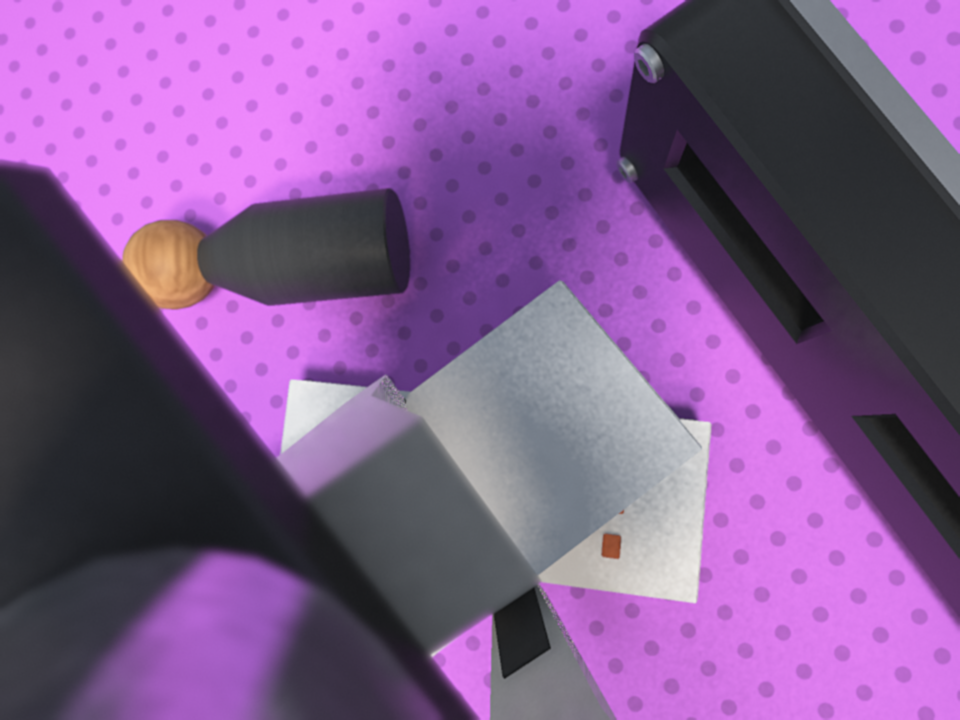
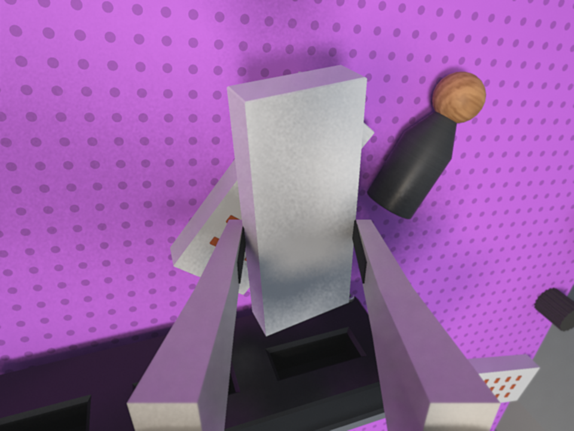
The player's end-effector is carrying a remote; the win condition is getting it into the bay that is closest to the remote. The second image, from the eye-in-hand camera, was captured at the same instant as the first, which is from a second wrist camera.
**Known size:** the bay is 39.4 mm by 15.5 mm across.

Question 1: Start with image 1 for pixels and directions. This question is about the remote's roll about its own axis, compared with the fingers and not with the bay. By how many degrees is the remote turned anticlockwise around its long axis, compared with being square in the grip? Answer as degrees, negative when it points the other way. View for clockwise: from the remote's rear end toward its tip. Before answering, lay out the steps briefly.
Across its tip, its midline runs from (564, 293) to (695, 450)
Square in the fingers, that would run from (569, 286) to (682, 447)
So it's rolled about 26° anticlockwise
Answer: 26
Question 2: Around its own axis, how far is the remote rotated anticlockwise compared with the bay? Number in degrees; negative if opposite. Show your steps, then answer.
Across its tip, its midline runs from (564, 293) to (695, 450)
Matched to the bay, that would run from (564, 290) to (693, 451)
So it's rolled about 7° anticlockwise
Answer: 7
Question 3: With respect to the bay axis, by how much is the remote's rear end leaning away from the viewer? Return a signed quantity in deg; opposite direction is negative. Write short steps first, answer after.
Tip at (627, 369)
30 mm back along its center line: (496, 468)
If it were straight, that would be at (491, 460)
The difference has a component of 1.6 px toward the viewer
At about 0.67 px/mm, that's 1.6 / 0.67 = 2.4 mm
Its rear end leans asin(2.4 / 30) = 5° that way, so its tip points away from the viewer
Answer: -5
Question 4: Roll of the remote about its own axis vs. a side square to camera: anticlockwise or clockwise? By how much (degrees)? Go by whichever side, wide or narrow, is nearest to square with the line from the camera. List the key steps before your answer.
Across its tip, its midline runs from (564, 293) to (695, 450)
Square to the camera, that would run from (564, 289) to (692, 451)
So it's rolled about 8° anticlockwise
Answer: anticlockwise, 8°
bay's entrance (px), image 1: (739, 242)
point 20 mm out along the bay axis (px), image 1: (647, 304)
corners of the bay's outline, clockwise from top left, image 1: (681, 140), (822, 324), (793, 336), (669, 172)
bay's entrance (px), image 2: (315, 352)
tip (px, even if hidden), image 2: (300, 307)
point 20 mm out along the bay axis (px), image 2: (317, 320)
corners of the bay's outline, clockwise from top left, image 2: (269, 350), (347, 330), (361, 353), (280, 377)
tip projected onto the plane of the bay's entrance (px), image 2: (299, 356)
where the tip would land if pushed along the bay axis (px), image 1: (765, 276)
